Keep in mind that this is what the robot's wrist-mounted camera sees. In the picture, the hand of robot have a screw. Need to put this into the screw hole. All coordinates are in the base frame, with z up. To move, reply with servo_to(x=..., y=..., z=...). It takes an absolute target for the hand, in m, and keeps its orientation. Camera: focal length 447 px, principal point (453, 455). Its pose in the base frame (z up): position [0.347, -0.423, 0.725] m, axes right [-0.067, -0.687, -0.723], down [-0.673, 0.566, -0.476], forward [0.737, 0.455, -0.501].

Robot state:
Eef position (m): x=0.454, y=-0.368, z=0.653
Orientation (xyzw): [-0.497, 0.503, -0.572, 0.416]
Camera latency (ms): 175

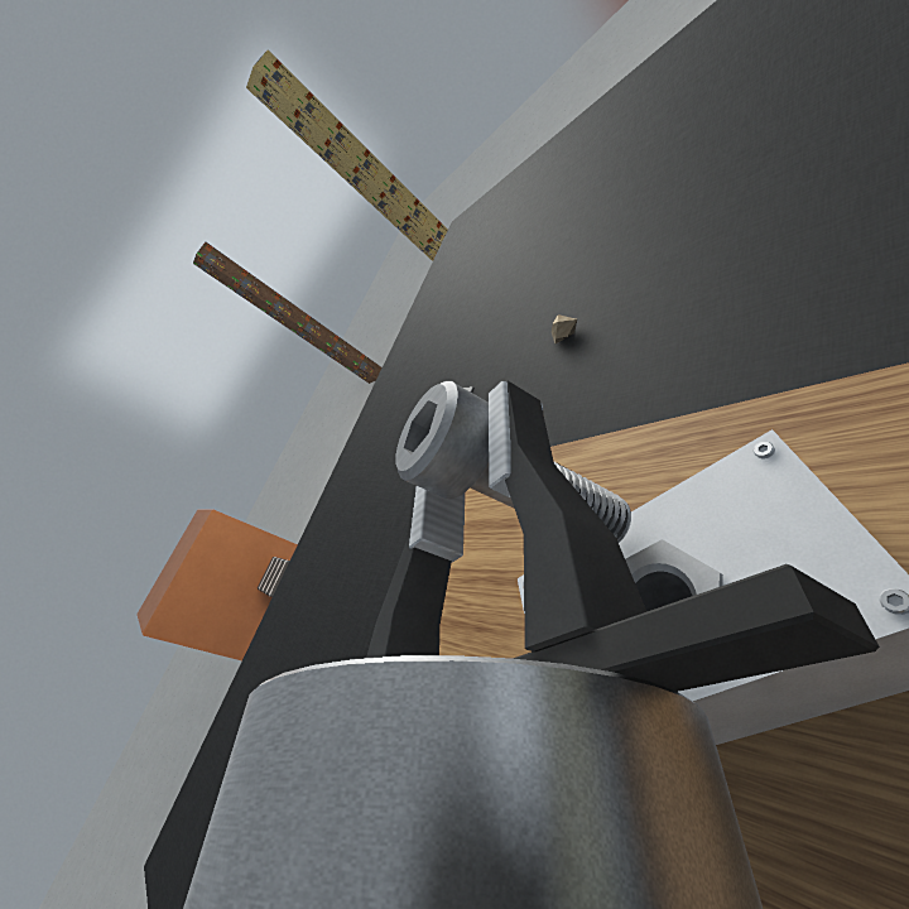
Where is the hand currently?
x=0.454, y=-0.368, z=0.653
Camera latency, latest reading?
175 ms
